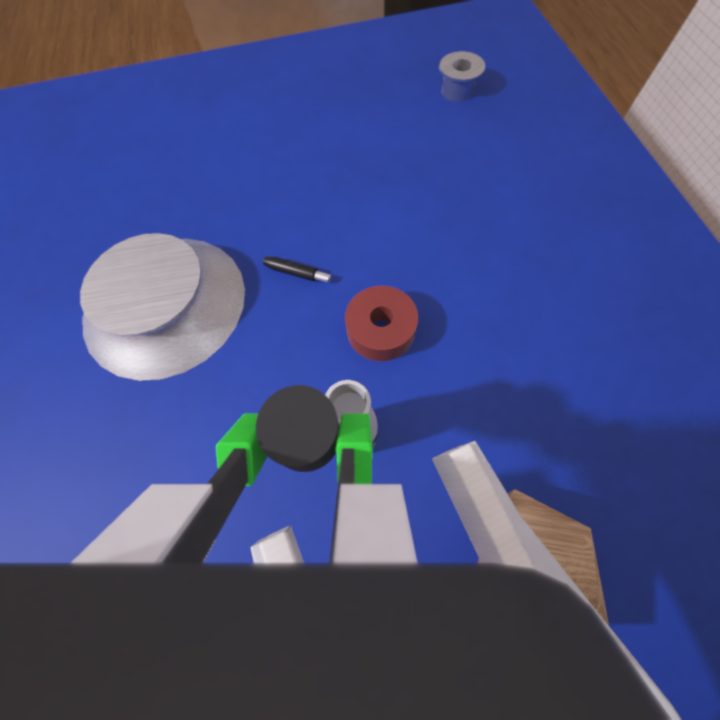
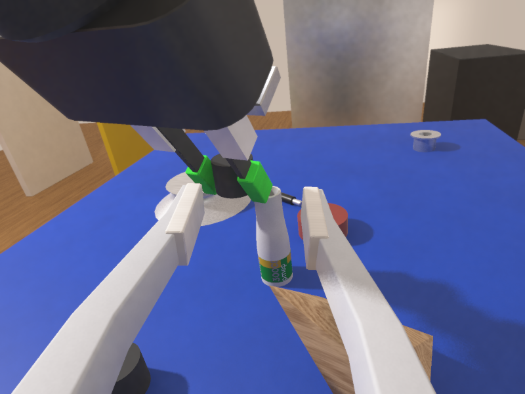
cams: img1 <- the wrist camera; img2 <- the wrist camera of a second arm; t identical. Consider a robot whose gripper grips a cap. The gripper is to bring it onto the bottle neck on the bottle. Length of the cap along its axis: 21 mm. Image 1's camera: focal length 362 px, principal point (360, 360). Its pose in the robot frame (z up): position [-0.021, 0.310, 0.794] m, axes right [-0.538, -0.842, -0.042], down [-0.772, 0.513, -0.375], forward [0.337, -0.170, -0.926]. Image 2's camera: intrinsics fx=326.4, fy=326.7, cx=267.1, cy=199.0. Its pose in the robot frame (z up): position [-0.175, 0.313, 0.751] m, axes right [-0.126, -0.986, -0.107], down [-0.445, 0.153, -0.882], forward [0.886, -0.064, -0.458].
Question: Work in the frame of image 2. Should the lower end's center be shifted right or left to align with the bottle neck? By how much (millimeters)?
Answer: 19.4 mm right
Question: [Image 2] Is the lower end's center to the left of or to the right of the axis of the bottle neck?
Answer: Left
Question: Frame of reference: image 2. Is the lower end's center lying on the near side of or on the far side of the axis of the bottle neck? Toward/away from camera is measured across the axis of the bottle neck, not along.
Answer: Near side
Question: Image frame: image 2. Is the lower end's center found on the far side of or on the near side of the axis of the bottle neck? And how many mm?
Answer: 4.9 mm to the near side
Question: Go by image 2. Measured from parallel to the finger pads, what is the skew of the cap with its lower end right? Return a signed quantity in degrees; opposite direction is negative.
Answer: 0.0
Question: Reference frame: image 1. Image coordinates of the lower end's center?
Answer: (306, 435)
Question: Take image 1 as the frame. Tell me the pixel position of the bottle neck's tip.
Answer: (347, 402)
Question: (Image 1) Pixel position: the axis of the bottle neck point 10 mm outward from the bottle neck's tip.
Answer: (345, 394)
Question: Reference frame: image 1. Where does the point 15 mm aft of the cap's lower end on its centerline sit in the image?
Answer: (299, 427)
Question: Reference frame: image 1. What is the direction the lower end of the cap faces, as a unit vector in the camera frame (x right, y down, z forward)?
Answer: [0.00, 0.37, 0.93]
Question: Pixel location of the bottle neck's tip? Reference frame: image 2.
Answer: (266, 191)
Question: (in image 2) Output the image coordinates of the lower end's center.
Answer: (235, 189)
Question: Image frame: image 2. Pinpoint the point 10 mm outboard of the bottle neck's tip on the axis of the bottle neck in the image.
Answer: (265, 177)
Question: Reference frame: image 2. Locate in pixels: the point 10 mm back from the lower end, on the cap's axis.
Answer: (233, 174)
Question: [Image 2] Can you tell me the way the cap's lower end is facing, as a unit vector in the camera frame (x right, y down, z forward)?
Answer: [0.07, 0.87, 0.48]
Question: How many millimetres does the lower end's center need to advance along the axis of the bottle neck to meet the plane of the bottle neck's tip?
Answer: 7.1 mm
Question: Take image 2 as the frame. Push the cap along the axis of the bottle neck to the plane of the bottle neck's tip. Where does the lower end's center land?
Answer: (237, 199)
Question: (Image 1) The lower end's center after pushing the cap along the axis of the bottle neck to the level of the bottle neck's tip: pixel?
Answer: (309, 439)
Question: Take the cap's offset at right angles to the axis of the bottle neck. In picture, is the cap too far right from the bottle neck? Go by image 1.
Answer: No
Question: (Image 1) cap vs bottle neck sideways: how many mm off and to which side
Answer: 14.0 mm, left
